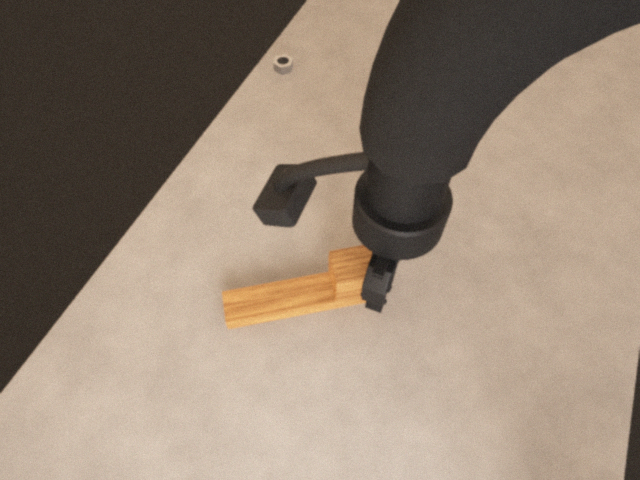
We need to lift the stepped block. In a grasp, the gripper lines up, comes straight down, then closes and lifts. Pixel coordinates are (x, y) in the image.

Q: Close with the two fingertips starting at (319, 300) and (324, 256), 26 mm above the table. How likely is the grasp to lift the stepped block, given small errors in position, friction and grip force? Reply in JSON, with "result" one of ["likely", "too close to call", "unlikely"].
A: {"result": "unlikely"}
